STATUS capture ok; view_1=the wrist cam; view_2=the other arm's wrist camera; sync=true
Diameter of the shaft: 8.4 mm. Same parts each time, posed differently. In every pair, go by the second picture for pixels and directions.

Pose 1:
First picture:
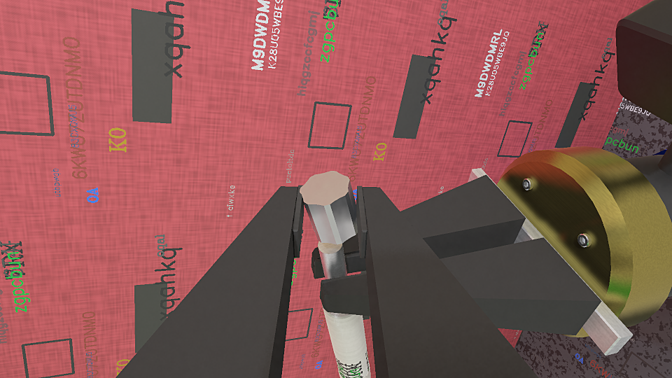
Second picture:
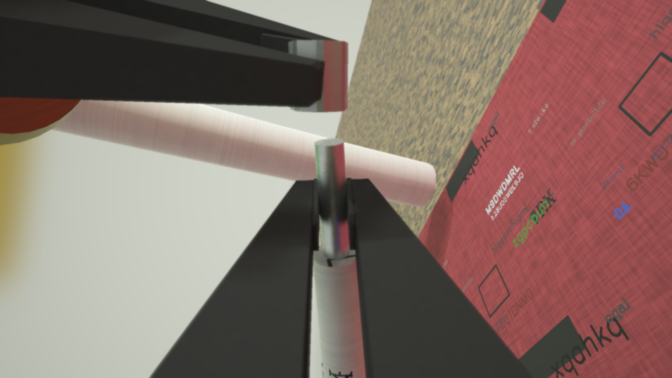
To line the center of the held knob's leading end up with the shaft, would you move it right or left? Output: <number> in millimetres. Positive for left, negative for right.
-2.1
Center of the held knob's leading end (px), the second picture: [319, 109]
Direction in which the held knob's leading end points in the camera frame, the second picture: [-0.01, 0.96, 0.27]

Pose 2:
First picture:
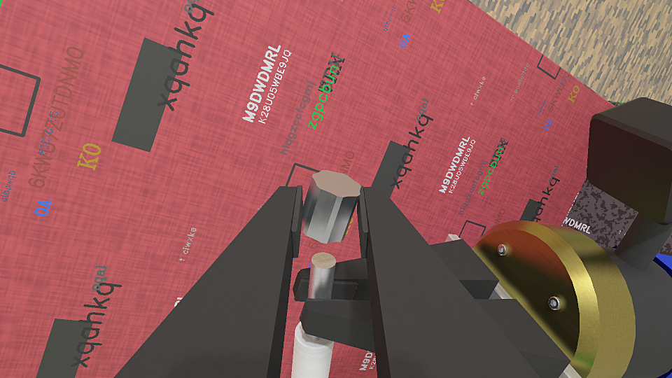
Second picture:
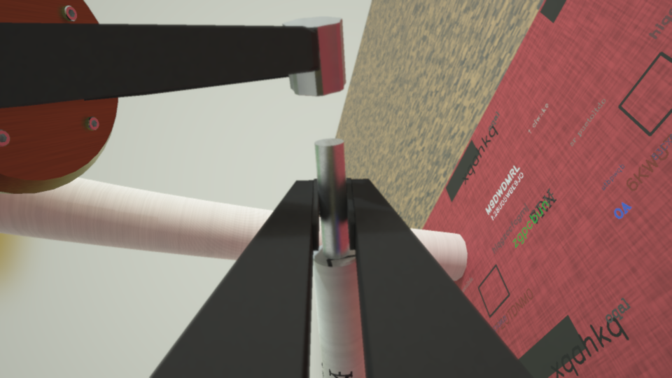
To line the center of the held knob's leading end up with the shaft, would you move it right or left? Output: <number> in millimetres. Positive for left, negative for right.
-1.8
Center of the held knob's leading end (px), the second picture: [318, 87]
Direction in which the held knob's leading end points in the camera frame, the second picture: [0.07, 0.85, 0.52]
